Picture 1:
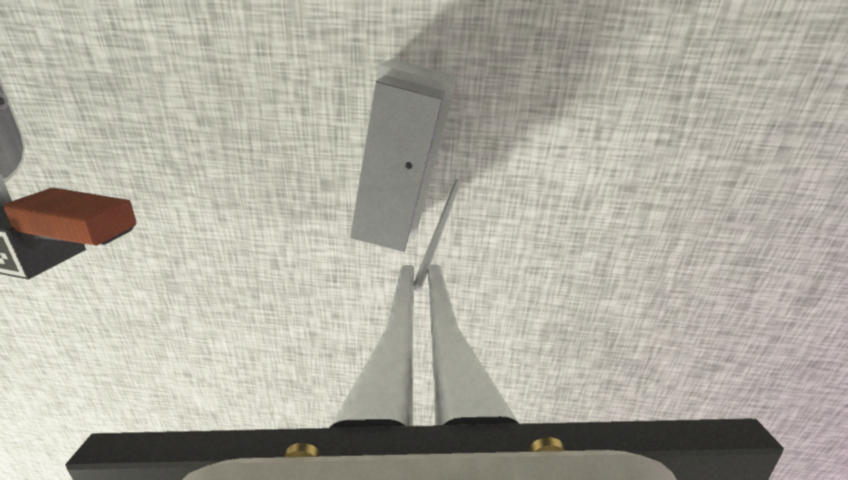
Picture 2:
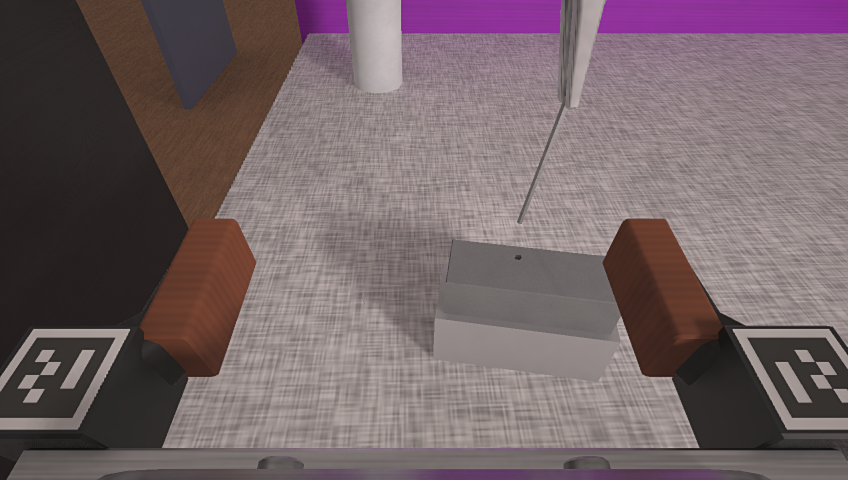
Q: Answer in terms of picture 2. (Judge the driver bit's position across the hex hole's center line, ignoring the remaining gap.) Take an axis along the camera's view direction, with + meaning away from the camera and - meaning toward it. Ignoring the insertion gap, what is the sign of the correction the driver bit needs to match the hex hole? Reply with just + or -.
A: -
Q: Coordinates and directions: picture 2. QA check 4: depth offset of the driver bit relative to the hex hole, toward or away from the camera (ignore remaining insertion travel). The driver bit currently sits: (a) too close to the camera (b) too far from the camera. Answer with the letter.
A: b
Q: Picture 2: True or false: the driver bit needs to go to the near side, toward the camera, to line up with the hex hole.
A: True
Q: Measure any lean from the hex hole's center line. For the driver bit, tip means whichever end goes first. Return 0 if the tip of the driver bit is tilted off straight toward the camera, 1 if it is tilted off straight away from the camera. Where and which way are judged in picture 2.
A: 1
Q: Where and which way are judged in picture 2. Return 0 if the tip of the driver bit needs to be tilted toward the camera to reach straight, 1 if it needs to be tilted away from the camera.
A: 0
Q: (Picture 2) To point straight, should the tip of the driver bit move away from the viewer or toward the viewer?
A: toward
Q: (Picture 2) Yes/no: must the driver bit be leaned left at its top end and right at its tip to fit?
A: yes
